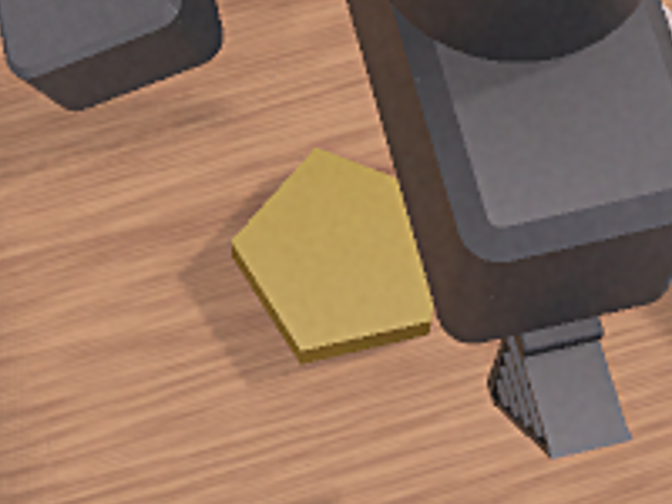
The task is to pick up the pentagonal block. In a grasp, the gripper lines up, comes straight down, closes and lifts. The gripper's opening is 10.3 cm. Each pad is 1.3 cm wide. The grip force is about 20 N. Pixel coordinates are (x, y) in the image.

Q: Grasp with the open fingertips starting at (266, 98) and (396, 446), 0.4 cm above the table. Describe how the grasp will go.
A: It's held firmly, and lifts cleanly.
